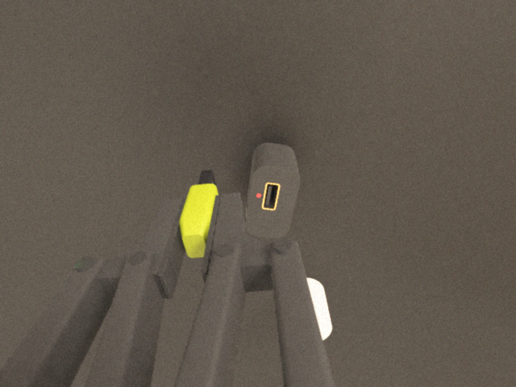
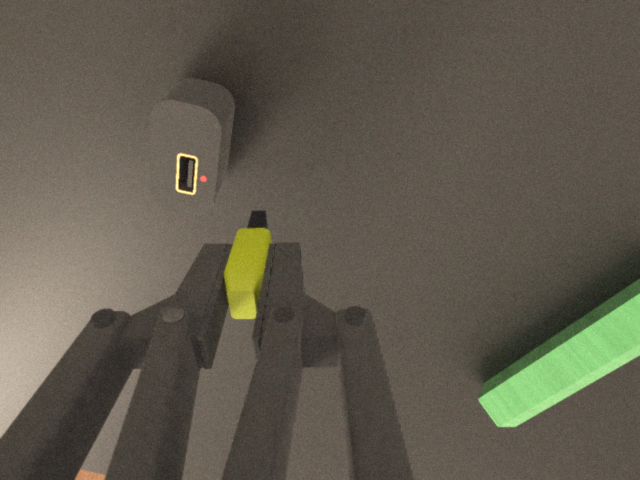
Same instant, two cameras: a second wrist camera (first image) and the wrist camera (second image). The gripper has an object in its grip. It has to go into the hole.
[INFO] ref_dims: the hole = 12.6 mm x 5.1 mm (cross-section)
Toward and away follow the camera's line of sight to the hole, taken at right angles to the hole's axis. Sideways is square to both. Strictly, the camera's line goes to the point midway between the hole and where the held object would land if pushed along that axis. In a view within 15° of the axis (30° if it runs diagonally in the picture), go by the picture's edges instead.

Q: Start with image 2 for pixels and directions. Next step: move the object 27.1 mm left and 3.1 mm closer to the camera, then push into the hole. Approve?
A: No. Roll the object 15° clockwise, as seen from its back end. Then make that move, and guide it straight in.
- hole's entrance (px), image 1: [270, 196]
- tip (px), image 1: [210, 182]
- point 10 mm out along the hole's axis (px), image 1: [271, 209]
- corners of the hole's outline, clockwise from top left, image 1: [267, 183], [278, 185], [274, 209], [263, 207]
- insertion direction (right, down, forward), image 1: [0.01, -0.52, 0.85]
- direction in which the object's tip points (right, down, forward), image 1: [0.00, -0.55, 0.83]
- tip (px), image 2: [260, 226]
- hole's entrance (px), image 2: [186, 174]
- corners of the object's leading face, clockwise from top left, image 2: [251, 210], [265, 209], [269, 241], [255, 242]
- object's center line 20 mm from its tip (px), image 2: [252, 263]
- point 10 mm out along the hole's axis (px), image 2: [177, 189]
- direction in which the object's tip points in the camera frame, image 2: [0.00, -0.55, 0.83]
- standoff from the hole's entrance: 8.6 mm
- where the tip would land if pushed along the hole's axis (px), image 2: [263, 212]
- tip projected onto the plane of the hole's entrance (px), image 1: [212, 172]
